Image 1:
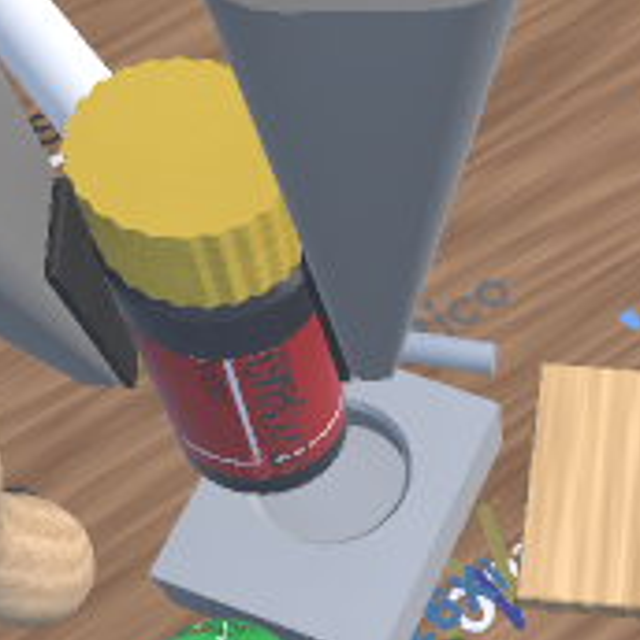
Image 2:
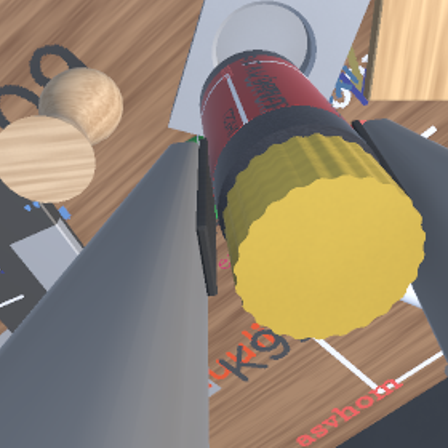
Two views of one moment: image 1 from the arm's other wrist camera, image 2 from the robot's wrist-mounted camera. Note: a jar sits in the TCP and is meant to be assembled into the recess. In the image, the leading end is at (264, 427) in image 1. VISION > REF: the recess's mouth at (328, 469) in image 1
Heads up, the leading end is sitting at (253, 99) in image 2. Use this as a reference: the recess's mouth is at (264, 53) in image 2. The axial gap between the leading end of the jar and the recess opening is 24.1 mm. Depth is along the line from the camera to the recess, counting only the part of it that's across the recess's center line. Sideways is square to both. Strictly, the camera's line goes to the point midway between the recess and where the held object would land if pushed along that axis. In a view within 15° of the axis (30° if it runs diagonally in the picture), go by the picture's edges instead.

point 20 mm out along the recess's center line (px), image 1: (306, 414)
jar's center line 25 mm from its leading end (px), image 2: (274, 142)
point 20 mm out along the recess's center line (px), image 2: (272, 74)
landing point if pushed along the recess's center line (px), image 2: (246, 70)
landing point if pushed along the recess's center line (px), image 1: (296, 492)
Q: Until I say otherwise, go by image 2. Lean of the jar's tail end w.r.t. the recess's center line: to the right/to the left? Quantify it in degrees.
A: 5.6° right
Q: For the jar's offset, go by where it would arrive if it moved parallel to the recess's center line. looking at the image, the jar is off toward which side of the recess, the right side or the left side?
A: the left side
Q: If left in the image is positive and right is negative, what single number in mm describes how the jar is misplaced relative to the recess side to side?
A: +7 mm
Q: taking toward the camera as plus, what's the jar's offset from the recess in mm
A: -4 mm
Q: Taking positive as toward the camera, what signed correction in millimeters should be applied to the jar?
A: +4 mm
